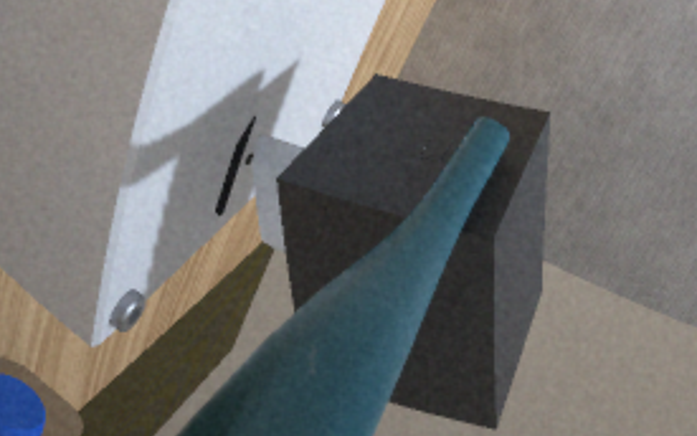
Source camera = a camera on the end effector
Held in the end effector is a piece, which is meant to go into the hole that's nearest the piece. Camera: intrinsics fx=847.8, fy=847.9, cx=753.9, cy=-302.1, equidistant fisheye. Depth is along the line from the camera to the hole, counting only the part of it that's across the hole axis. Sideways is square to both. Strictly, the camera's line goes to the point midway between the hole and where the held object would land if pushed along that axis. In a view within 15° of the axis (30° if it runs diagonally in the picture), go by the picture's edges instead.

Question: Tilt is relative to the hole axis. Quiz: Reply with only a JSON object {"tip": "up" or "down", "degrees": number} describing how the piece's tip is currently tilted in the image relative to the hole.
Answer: {"tip": "down", "degrees": 15}
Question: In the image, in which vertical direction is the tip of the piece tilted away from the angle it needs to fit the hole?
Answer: Down
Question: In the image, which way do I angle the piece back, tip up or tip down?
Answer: Tip up
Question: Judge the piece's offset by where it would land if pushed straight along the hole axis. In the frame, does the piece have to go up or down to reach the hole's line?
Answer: It has to go up in the frame.
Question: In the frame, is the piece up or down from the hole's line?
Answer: It's down from the line in the frame.
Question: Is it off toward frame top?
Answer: No
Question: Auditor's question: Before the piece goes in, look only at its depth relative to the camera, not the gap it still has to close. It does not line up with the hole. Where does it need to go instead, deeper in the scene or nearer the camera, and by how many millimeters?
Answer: Deeper in the scene, 3.1 mm
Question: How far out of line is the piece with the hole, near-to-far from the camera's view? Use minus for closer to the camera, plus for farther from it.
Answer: -3.1 mm
